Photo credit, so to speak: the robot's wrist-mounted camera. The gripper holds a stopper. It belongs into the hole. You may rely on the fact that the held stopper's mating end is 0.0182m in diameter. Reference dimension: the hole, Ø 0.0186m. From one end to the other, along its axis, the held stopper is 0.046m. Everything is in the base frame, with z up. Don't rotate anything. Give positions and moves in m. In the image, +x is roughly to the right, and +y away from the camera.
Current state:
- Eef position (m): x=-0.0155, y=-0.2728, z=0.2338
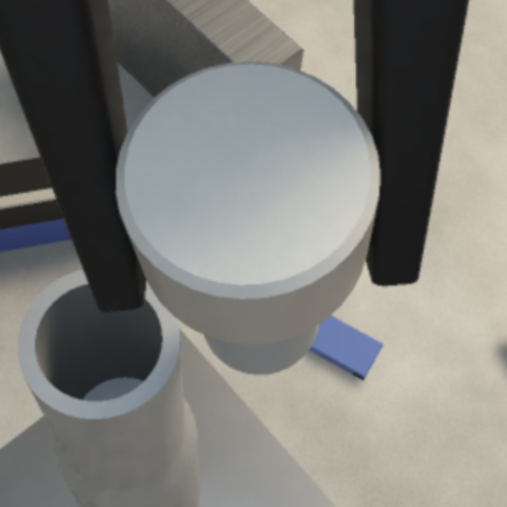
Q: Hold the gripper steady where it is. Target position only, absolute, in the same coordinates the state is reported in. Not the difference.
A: x=-0.0155, y=-0.2728, z=0.2338
